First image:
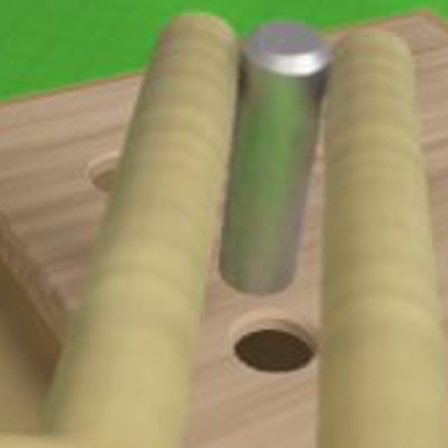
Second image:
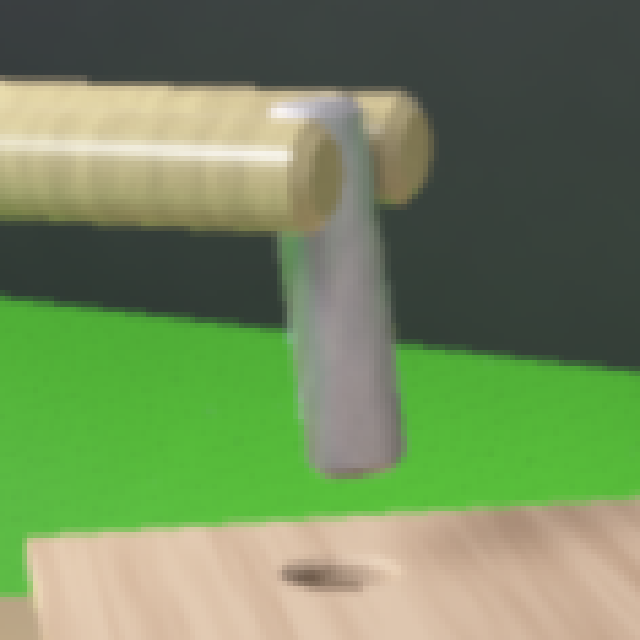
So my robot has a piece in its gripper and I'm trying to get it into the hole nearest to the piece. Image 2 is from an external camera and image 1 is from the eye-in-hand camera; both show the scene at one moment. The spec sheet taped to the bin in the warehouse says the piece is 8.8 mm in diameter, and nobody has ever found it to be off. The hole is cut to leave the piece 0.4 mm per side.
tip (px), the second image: [359, 469]

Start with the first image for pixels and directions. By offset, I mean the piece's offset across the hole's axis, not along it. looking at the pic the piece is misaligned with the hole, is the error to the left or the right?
to the left
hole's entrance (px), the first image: [274, 339]
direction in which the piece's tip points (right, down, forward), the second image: [0.13, 0.94, 0.33]
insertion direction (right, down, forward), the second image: [0.03, 0.94, 0.35]

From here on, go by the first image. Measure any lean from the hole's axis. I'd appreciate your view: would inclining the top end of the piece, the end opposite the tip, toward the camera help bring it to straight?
No

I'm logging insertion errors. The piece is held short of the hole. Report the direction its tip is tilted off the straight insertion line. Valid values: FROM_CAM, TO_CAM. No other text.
FROM_CAM
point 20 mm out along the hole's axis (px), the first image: [289, 199]
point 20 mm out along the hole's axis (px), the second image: [335, 351]

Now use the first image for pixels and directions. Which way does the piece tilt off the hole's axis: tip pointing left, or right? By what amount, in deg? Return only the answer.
2° left

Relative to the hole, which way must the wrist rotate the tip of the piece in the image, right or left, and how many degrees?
Right, 2 degrees
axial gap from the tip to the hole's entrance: 9 mm
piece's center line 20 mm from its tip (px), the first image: [274, 136]
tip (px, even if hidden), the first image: [256, 274]
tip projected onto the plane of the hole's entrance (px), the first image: [250, 333]
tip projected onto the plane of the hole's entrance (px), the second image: [361, 564]
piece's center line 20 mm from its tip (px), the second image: [330, 246]
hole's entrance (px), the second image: [340, 571]

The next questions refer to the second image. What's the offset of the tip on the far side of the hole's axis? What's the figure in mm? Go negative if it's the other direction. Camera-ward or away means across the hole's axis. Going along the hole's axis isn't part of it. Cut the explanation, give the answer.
2

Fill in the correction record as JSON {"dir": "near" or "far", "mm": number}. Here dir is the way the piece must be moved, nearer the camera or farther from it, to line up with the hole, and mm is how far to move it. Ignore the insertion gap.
{"dir": "near", "mm": 2}
